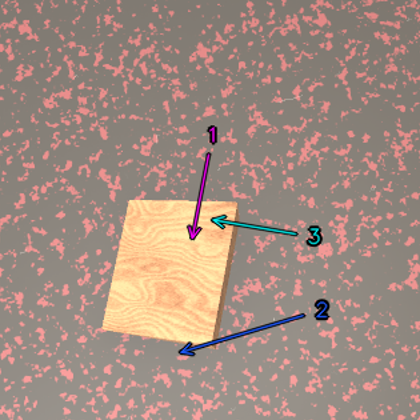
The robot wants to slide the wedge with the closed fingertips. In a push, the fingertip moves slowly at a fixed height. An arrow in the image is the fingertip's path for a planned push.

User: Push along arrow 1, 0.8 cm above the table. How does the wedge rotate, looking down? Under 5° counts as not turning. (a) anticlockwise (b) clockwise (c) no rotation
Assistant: c
